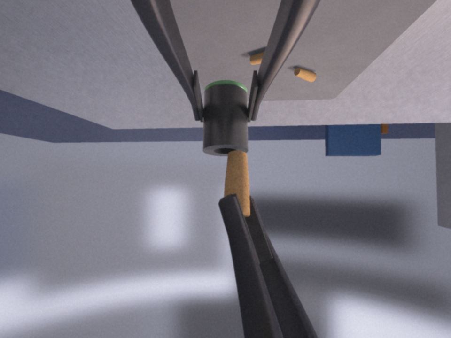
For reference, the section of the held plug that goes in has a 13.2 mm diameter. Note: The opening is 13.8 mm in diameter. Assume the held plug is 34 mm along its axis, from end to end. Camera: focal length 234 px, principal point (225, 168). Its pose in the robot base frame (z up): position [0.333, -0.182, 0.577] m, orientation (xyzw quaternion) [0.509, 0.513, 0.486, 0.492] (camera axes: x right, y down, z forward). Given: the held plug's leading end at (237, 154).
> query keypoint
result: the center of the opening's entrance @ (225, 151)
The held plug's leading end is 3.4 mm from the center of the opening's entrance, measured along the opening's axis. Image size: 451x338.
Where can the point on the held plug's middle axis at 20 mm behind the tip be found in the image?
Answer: (236, 188)
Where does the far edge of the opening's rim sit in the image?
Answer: (225, 153)
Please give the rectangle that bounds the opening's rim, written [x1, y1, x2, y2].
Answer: [213, 148, 237, 153]
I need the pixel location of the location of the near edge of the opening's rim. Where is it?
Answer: (225, 147)
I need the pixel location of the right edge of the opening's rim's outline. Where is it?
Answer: (237, 151)
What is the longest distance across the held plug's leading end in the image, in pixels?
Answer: 19 px
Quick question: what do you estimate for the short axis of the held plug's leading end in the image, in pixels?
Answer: 8 px
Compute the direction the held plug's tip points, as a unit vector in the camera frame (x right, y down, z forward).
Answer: [0.04, -0.92, 0.39]
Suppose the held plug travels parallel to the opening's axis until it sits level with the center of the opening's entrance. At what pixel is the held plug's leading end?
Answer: (237, 149)
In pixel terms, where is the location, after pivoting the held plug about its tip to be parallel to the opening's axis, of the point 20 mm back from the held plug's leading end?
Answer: (237, 189)
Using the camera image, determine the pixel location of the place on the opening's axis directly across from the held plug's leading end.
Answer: (225, 156)
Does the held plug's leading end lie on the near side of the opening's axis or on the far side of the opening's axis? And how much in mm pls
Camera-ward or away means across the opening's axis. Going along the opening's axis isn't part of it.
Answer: Hard to tell from this view: probably between 6.0 mm to the near side and 4.0 mm to the far side. A closer look or another angle would help.
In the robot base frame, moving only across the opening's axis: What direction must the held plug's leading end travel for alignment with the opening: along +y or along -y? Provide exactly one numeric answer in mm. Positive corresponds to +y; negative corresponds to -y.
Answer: -6.8
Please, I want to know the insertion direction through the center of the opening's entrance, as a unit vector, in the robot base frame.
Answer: [0.14, -0.01, -0.99]
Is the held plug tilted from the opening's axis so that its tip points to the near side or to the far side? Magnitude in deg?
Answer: Far side, 13°
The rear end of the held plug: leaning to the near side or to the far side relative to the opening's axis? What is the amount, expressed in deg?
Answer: Near side, 13°
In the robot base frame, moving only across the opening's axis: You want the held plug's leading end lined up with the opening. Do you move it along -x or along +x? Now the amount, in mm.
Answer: Can't tell exactly from this view: probably between 4.0 mm -x and 6.0 mm +x. A closer look or another angle would help.
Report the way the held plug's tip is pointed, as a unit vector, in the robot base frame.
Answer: [0.35, 0.03, -0.94]
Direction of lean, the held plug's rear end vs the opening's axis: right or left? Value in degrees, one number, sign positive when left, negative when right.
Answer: 2
